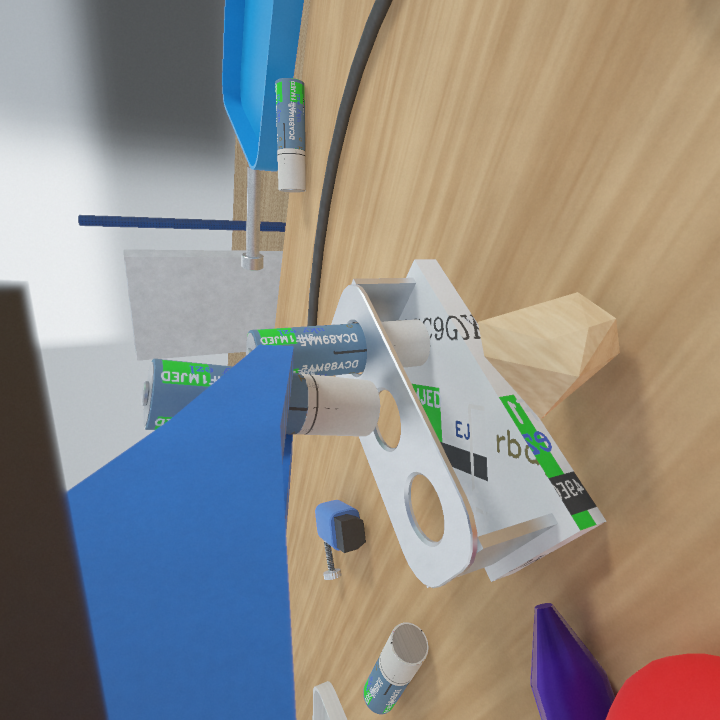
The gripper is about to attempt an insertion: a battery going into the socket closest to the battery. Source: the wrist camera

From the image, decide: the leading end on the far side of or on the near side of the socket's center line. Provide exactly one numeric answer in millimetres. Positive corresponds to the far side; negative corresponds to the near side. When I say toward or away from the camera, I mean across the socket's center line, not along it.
0.3

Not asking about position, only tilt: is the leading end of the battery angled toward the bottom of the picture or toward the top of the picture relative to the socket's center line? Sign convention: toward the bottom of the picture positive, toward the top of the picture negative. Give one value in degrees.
10

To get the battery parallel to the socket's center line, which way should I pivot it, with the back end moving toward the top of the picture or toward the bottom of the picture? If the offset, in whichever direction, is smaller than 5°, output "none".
down

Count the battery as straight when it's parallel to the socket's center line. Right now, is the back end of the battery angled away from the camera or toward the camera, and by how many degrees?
Toward the camera, 7 degrees
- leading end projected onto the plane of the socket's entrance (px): (381, 405)

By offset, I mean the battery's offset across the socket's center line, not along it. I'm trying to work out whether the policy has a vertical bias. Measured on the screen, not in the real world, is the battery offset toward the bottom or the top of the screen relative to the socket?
Top

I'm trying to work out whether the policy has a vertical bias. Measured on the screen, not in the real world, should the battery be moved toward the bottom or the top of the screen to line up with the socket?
Bottom
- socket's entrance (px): (384, 419)
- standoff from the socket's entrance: 5.9 mm
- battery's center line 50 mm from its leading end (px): (208, 397)
